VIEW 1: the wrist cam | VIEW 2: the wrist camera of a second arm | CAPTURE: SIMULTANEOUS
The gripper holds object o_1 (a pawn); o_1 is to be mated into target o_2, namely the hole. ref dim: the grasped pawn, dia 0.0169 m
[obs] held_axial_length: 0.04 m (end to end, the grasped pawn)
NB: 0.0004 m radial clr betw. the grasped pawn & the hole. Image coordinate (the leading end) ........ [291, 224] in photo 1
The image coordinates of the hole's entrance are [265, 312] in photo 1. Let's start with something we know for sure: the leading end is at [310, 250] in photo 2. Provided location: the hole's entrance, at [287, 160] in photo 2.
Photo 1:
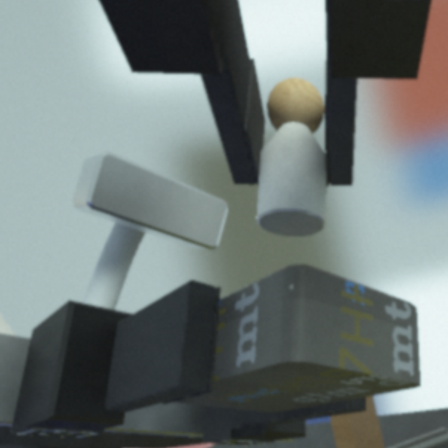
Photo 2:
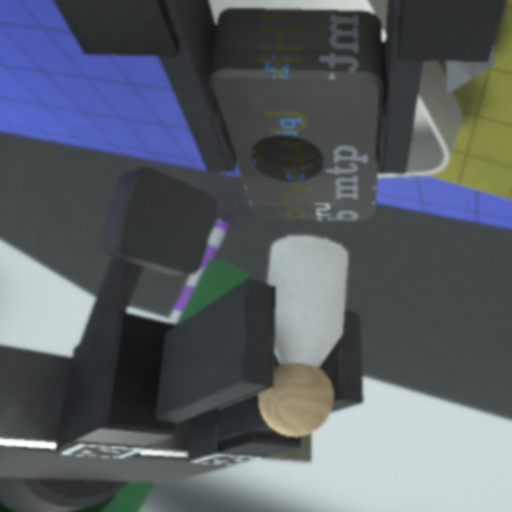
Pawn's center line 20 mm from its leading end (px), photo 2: [302, 337]
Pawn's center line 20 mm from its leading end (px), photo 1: [294, 152]
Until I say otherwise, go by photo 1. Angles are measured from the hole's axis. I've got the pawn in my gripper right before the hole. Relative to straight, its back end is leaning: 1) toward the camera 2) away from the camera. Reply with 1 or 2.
1
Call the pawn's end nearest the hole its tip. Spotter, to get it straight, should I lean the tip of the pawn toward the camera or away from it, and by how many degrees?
Toward the camera, 5°
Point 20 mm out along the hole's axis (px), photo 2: [283, 233]
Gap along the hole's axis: 24.5 mm
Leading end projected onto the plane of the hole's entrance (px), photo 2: [313, 160]
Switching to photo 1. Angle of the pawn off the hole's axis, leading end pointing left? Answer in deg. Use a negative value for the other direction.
0
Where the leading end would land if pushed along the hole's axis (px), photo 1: [287, 318]
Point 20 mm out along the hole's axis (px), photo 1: [269, 232]
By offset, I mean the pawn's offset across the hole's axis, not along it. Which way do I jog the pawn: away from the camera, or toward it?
toward
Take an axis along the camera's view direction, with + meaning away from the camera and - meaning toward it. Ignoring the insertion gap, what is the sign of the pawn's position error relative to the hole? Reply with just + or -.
+
